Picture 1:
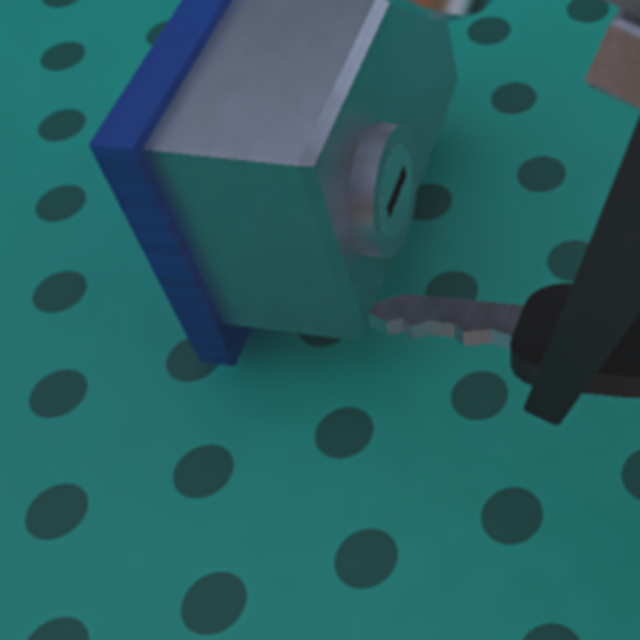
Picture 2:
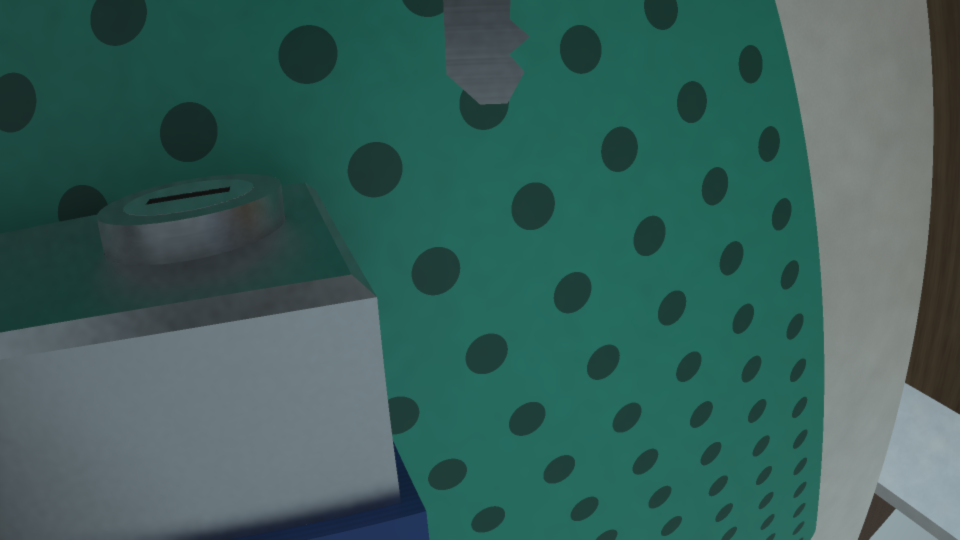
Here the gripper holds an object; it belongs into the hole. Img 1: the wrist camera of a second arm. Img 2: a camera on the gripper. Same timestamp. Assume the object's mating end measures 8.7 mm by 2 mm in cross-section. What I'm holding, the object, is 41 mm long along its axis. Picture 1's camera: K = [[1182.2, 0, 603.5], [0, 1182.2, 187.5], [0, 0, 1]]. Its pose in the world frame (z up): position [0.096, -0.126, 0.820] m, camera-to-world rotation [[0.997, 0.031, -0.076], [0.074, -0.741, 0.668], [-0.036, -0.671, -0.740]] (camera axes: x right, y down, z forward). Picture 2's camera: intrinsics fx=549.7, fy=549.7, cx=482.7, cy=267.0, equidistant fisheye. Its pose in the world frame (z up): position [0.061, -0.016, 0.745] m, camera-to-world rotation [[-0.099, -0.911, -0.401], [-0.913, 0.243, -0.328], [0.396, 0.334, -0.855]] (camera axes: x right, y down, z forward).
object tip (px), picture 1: (372, 314)
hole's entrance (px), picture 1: (396, 191)
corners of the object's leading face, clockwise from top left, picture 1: (374, 303), (375, 316), (369, 326), (368, 313)
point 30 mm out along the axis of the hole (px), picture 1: (586, 212)
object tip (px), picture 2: (493, 103)
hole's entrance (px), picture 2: (188, 195)
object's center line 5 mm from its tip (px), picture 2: (491, 51)
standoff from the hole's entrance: 7.7 mm
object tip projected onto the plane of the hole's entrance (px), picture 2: (493, 180)
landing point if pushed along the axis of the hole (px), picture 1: (315, 307)
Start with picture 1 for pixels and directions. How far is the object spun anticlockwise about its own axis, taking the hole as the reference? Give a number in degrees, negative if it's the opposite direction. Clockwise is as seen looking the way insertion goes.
-23
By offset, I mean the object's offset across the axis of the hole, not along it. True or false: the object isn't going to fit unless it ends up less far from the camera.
False
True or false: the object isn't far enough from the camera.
True
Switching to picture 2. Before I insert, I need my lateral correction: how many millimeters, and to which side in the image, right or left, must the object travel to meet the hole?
31.6 mm, left
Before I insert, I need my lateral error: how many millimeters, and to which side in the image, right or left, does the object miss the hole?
31.6 mm, right
